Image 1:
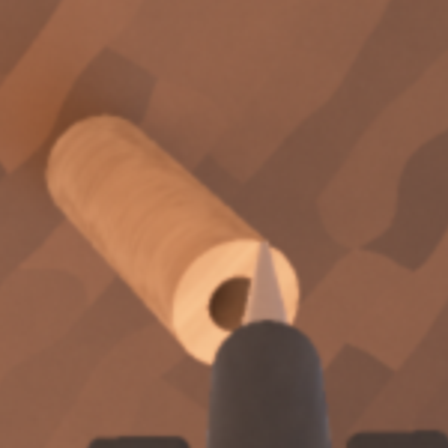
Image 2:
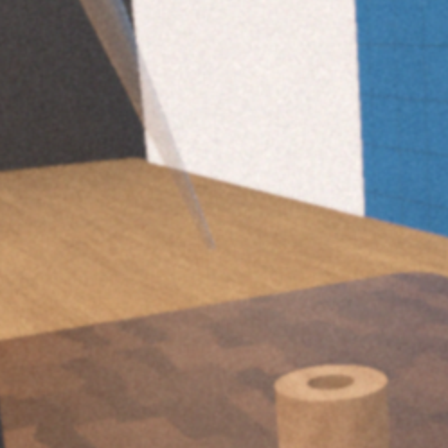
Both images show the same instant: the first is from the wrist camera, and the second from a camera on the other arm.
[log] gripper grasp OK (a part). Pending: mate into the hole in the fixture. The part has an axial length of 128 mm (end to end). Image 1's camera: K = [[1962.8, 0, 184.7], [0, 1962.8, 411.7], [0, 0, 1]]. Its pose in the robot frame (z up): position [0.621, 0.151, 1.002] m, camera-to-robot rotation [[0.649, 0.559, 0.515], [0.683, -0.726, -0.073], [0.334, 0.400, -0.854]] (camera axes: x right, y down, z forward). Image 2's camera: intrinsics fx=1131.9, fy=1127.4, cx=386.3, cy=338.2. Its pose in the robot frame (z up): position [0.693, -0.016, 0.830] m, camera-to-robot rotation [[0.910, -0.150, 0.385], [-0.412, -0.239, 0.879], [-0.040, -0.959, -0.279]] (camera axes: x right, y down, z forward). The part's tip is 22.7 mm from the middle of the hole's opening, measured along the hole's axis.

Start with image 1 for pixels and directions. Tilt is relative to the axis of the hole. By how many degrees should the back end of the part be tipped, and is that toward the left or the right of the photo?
21°, toward the right.
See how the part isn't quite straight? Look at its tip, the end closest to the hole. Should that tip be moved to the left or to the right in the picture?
Left
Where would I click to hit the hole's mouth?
(236, 304)
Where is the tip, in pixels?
(264, 246)
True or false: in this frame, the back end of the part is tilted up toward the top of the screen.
True
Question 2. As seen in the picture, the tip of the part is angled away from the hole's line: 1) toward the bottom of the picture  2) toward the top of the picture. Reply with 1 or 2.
1
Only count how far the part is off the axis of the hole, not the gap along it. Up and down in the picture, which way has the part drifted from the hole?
Up
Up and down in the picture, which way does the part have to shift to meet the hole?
Down
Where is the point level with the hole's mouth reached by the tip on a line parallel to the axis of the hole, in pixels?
(200, 189)
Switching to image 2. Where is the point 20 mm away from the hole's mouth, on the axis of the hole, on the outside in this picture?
(324, 261)
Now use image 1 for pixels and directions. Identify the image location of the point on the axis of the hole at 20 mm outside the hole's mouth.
(292, 360)
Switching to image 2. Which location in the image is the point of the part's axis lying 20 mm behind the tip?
(161, 135)
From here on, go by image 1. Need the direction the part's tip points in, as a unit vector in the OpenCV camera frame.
[0.03, -0.30, 0.95]
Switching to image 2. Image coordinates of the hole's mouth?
(330, 382)
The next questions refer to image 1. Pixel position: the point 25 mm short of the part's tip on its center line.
(265, 296)
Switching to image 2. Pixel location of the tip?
(211, 248)
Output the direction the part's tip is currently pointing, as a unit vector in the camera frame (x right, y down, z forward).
[0.29, 0.79, 0.54]
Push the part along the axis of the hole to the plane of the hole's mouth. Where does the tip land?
(223, 385)
